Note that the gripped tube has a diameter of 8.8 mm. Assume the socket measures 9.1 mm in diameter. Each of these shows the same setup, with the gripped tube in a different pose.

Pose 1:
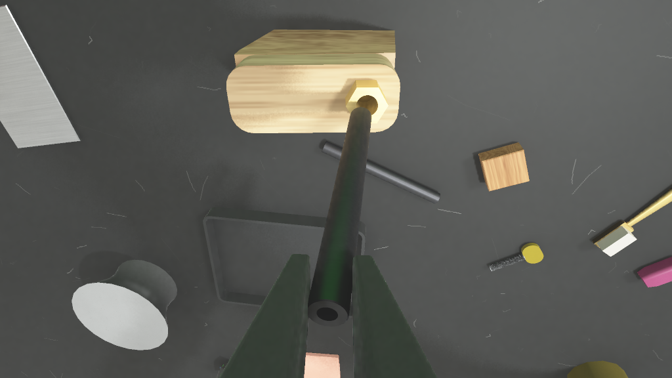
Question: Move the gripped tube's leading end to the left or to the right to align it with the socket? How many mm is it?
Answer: 3.3 mm right
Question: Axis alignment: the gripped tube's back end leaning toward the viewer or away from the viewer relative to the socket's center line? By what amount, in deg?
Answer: 3° away
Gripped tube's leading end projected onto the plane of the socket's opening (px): (360, 112)

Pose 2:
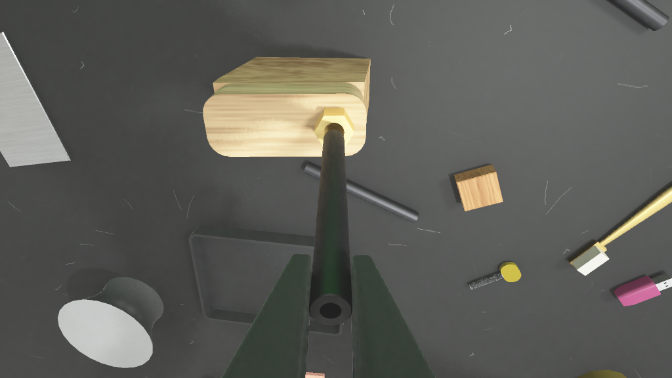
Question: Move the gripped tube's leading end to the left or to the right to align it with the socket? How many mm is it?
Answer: 0.0 mm
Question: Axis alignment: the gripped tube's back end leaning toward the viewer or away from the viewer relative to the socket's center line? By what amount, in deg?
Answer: 0°
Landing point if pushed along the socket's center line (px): (334, 132)
